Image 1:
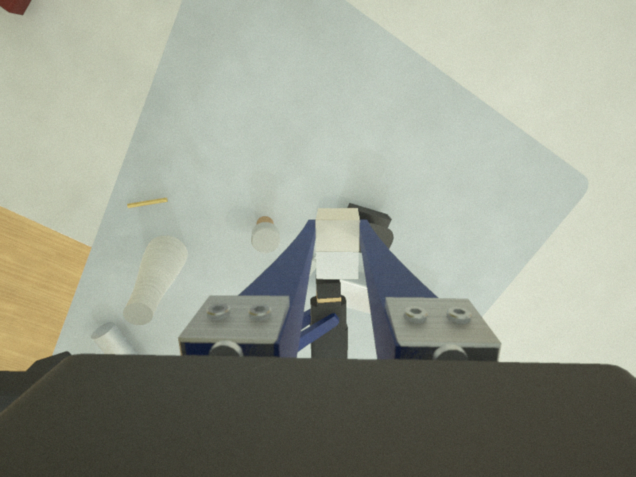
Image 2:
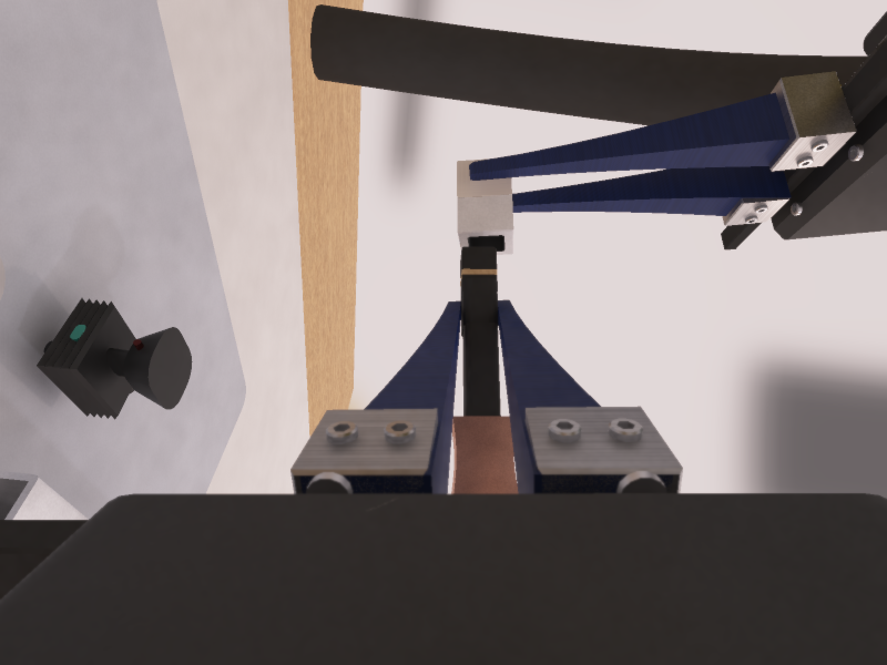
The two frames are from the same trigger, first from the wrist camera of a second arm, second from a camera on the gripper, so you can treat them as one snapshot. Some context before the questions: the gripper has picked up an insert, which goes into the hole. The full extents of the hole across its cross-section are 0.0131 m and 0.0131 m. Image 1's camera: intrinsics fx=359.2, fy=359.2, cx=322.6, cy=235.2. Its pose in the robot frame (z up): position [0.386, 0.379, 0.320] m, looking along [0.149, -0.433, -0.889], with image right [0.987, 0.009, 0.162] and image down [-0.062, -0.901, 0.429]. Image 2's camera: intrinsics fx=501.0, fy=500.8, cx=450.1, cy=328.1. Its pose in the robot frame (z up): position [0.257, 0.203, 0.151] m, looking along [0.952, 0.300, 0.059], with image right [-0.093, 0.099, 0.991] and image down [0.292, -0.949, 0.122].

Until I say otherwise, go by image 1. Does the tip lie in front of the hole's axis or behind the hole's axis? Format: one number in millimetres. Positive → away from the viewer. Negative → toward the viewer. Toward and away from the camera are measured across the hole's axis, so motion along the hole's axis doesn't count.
3.1
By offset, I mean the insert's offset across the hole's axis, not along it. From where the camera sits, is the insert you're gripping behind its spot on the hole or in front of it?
Behind
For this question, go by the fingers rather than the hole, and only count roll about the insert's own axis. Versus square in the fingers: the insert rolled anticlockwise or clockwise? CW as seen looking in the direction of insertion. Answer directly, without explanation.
clockwise
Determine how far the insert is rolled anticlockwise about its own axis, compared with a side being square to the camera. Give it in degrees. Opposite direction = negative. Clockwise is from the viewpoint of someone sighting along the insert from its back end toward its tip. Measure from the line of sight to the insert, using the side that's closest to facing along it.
-6
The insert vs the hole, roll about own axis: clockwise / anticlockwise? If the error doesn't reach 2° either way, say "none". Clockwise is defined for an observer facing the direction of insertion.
clockwise
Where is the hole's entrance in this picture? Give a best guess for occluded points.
(337,270)
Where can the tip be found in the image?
(327,278)
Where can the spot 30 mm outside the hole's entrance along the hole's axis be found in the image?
(336,322)
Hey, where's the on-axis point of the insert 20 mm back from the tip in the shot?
(328,312)
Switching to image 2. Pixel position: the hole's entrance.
(486,244)
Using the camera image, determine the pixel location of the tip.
(477,253)
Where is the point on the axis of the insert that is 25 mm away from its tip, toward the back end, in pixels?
(479,322)
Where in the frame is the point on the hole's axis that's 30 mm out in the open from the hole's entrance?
(488,323)
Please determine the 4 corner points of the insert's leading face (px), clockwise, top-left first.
(462,246), (495,246), (492,260), (460,260)
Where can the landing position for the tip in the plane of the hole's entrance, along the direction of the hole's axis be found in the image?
(477,238)
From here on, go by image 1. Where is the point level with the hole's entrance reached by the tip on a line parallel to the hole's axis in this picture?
(327,267)
